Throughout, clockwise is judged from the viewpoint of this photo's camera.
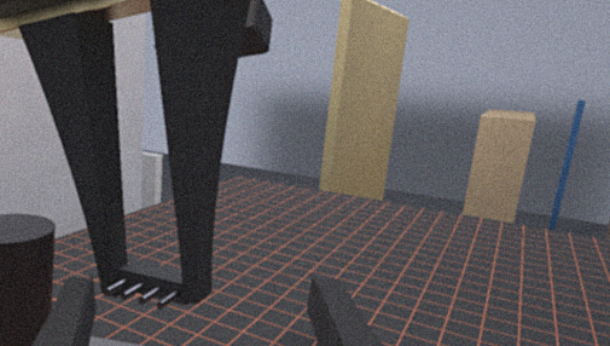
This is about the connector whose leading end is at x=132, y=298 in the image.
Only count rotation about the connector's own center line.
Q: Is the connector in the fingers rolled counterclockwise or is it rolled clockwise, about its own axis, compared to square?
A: Clockwise
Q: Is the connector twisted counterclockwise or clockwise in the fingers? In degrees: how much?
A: Clockwise, 10.2°
